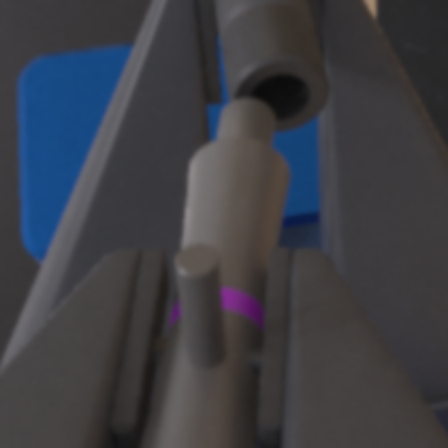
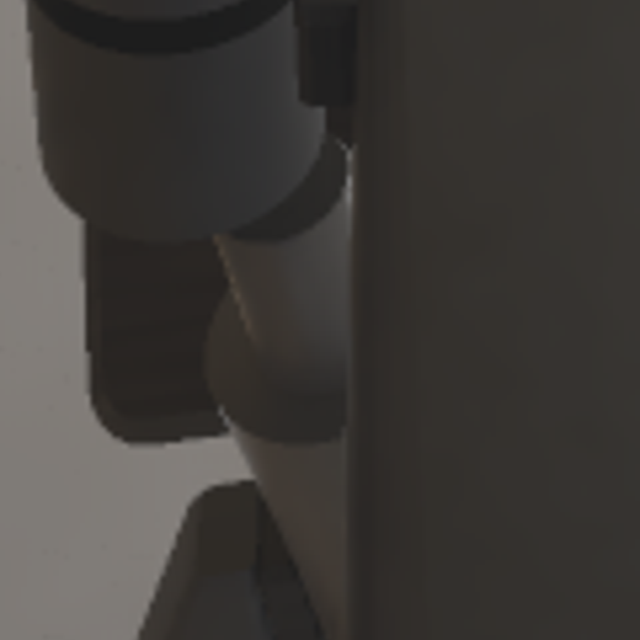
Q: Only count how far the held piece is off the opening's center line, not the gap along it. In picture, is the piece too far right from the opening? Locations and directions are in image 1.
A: No
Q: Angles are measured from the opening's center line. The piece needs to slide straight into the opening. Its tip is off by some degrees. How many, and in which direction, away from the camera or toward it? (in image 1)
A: 2 degrees, away from the camera.
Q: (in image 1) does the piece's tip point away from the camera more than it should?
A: yes
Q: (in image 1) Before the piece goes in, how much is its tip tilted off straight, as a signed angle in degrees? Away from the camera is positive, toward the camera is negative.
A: +2°
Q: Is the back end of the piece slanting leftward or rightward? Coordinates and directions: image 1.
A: It slants leftward.
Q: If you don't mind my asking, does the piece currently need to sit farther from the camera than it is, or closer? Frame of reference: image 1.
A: closer
